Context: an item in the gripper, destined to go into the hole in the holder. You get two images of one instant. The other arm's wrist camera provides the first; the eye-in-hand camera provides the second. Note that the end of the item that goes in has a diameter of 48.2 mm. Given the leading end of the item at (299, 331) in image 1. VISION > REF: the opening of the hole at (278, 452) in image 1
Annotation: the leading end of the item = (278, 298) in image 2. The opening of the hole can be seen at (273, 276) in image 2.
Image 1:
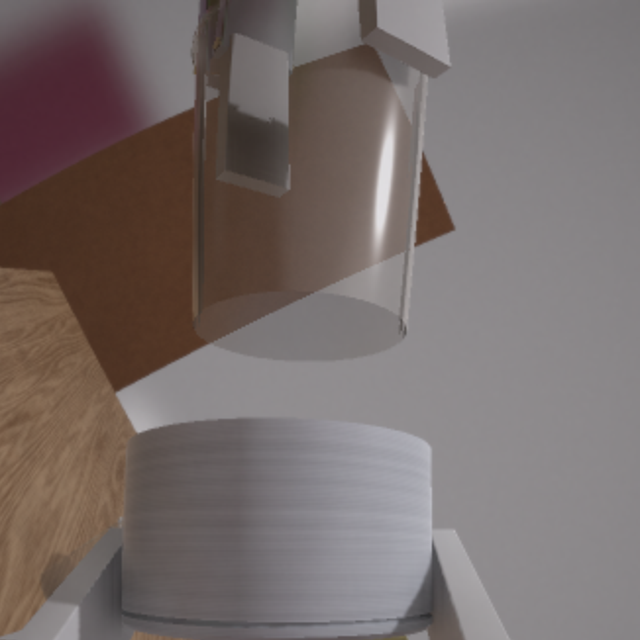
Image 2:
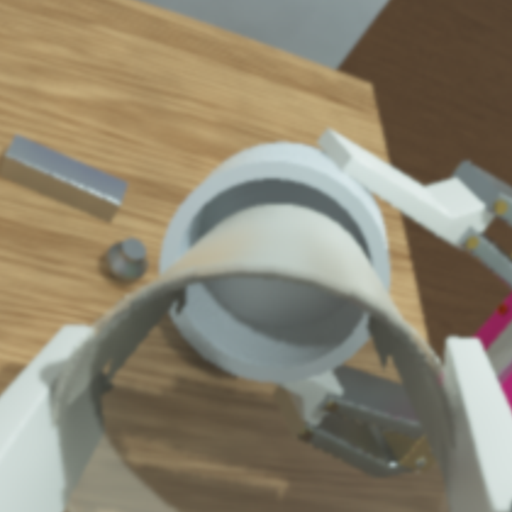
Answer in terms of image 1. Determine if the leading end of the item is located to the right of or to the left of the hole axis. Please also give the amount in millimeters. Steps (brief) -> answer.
Tip at (299, 331), hole at (278, 452)
Gap along the axis ≈ 27.5 mm
Pushed straight in, it lands at (298, 451)
Its miss has a component of 19.6 px to the right
Scale that way ≈ 4.6 px/mm
Offset = 19.6 / 4.6 = 4.3 mm
Answer: 4.3 mm right

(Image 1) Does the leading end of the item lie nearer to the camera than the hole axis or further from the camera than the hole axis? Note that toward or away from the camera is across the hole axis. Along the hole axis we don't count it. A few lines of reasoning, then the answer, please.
Image 1: tip at (299, 331), hole at (278, 452)
Image 2: tip at (278, 298), hole at (273, 276)
Let g be the gap along the axis, d the offset away from image 1's camera, and s the offset to the right in image 1
s ≈ 4.3 mm
In image 1 it looks 27.4 mm out along the axis: 0.98 g - 0.18 d = 27.4
In image 2 it looks 2.9 mm across the axis (right is positive): -0.96 d + 0.26 s = 2.9
Solving: g = 27.6 mm, d = -1.9 mm
Answer: Nearer

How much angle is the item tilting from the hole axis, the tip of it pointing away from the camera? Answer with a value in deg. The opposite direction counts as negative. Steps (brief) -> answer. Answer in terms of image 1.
Tip at (299, 331)
50 mm back along its center line: (307, 149)
If it were straight, that would be at (304, 153)
The difference has a component of 3.6 px nearer to the camera
At about 2.26 px/mm, that's 3.6 / 2.26 = 1.6 mm
Its tail end leans asin(1.6 / 50) = 2° that way, so its tip points further from the camera
Answer: 2
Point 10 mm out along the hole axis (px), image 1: (279, 407)
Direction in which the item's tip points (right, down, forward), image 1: [-0.02, 0.99, -0.12]
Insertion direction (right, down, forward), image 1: [0.00, 0.99, -0.15]
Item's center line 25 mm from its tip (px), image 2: (273, 335)
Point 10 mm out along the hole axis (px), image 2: (270, 287)
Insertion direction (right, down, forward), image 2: [0.01, -0.28, 0.96]
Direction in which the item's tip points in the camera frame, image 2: [-0.02, -0.29, 0.96]
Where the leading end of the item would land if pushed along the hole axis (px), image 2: (287, 267)
